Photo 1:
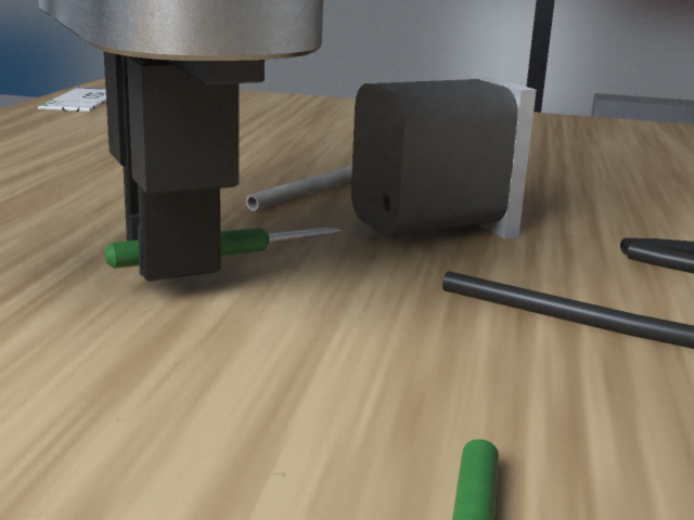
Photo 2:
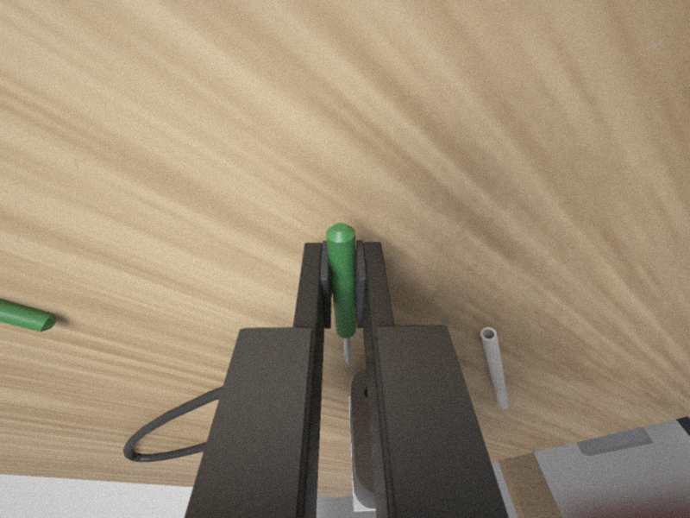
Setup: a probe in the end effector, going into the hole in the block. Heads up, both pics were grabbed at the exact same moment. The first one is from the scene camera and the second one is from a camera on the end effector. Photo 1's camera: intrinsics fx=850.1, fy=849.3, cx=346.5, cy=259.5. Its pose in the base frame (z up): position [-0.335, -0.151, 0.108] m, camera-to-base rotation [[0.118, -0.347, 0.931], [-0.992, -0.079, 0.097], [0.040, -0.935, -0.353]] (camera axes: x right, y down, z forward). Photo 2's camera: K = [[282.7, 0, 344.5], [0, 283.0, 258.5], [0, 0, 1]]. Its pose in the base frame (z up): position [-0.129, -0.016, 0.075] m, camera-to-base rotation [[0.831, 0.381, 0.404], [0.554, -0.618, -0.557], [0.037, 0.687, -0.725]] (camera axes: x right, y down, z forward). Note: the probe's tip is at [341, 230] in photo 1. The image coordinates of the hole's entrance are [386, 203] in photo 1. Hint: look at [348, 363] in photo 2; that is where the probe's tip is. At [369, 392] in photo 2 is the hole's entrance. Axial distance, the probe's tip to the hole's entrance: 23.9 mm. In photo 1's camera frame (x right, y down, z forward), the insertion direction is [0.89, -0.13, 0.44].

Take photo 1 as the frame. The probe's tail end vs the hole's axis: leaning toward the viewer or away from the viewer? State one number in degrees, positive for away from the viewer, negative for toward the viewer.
-2

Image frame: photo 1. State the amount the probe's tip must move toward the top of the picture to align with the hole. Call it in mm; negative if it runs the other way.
+7.6

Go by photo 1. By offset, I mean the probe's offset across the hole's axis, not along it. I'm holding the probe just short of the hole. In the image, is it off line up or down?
down

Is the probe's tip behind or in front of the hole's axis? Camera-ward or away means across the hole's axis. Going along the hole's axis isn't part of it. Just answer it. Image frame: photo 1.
In front

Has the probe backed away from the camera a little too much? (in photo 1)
No
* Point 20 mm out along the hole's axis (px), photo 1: [337, 209]
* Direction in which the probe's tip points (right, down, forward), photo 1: [0.87, -0.11, 0.47]
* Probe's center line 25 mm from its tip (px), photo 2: [346, 336]
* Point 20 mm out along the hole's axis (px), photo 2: [371, 375]
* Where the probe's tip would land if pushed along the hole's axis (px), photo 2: [347, 385]
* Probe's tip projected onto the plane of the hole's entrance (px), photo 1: [400, 222]

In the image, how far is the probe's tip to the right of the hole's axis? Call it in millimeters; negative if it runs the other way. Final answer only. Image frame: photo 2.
-11.6

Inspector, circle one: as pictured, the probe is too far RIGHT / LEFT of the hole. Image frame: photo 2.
Left
